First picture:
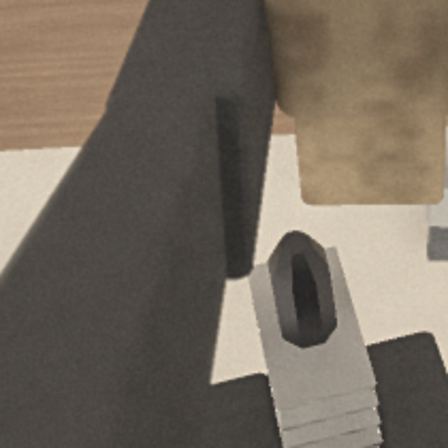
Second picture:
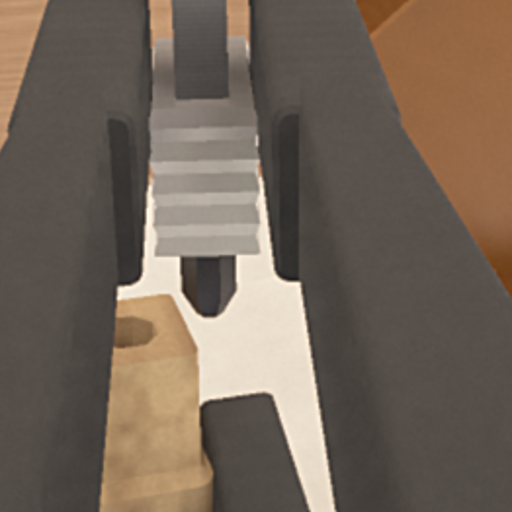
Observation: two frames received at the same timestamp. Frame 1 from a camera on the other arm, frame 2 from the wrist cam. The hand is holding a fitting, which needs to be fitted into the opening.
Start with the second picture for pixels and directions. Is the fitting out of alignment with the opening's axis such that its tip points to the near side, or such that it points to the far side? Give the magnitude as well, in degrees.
Far side, 8°
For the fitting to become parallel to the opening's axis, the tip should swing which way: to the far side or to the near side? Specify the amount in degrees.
Near side, 8°
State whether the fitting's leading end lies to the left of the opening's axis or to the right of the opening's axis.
Right
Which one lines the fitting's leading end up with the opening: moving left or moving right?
Left
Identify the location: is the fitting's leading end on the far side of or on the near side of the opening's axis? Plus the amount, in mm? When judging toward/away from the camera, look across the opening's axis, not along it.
Near side, 6.1 mm
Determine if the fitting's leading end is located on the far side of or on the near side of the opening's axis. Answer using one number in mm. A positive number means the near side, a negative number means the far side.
6.1
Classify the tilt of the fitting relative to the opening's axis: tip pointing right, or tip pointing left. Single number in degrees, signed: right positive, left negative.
1
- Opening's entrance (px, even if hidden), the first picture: (371, 146)
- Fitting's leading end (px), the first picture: (294, 242)
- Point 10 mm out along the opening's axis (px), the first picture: (373, 199)
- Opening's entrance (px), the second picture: (126, 329)
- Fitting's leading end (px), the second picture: (209, 309)
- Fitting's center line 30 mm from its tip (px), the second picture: (201, 74)
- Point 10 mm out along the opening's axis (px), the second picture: (124, 254)
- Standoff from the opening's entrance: 5.9 mm
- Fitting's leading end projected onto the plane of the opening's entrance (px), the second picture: (210, 355)
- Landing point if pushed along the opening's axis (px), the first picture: (291, 211)
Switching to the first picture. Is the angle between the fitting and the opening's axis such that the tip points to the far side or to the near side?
Far side
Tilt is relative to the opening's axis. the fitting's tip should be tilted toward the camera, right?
yes
